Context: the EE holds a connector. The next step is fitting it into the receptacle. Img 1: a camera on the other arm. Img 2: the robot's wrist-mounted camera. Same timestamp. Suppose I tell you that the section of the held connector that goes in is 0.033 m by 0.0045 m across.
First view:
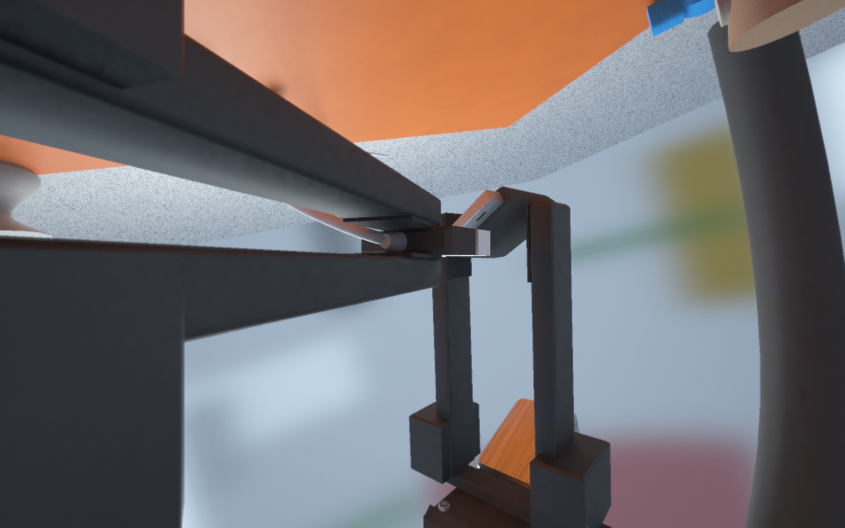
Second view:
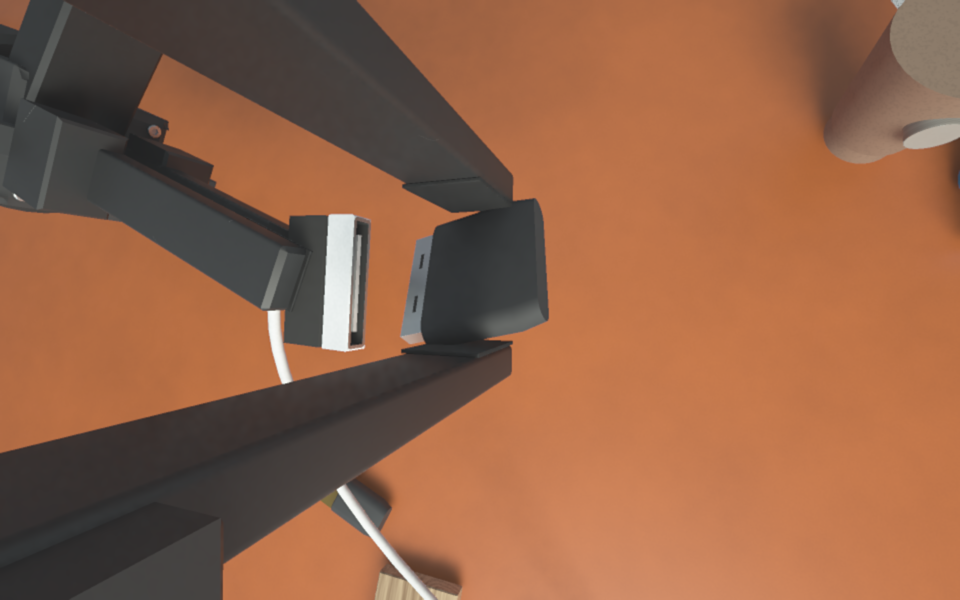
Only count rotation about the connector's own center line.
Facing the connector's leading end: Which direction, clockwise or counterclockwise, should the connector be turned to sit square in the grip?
clockwise
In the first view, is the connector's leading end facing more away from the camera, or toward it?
toward
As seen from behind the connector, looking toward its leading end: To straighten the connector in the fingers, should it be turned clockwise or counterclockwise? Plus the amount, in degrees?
counterclockwise, 31°
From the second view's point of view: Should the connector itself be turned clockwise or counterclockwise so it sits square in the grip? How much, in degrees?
counterclockwise, 31°
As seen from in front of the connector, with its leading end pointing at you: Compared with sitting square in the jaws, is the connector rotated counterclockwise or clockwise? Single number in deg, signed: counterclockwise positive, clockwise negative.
31
